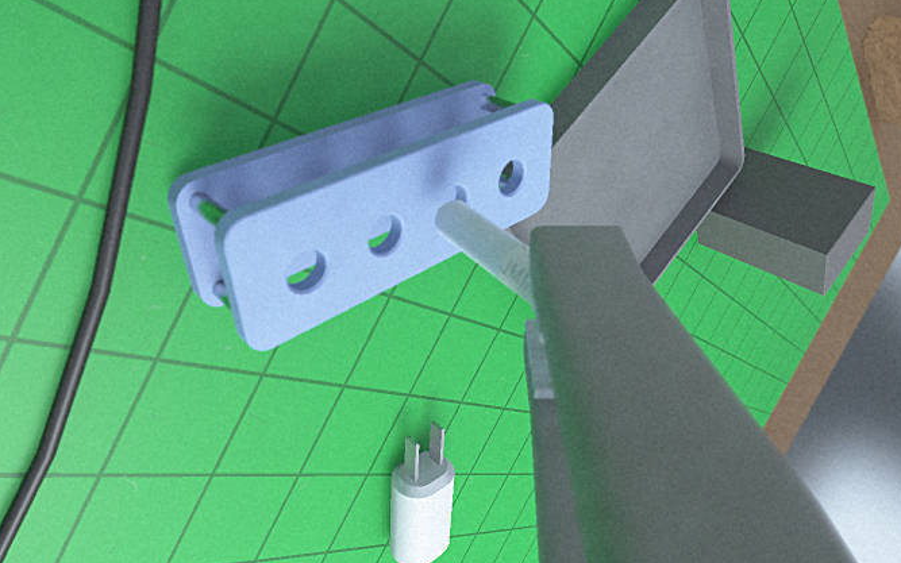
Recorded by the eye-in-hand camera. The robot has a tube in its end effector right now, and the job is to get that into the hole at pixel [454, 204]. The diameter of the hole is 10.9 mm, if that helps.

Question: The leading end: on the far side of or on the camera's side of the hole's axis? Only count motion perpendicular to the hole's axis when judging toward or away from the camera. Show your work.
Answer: Leading end at [449, 216], hole at [454, 204]
Gap along the axis ≈ 8.8 mm
Pushed straight in, it lands at [427, 204]
Its miss has a component of 23.6 px towards the camera
Scale that way ≈ 2.48 px/mm
Offset = 23.6 / 2.48 = 9.5 mm
=> camera's side
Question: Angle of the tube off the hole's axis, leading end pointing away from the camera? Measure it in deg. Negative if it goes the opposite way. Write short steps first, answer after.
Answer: If it were straight, the tube would be seen about 49° from end-on
It's seen about 44° from end-on
Its back end leans 49 - 44 = 5° towards the camera, so its leading end points away from the camera
=> 5
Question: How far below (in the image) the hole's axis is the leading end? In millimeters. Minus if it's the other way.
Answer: 3.4
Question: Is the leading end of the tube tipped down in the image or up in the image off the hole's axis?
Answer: up
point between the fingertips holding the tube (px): [570, 295]
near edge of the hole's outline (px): [442, 198]
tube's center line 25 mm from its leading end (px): [510, 261]
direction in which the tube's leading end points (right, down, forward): [-0.57, -0.46, 0.69]
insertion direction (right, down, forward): [-0.67, -0.39, 0.63]
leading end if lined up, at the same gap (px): [476, 215]
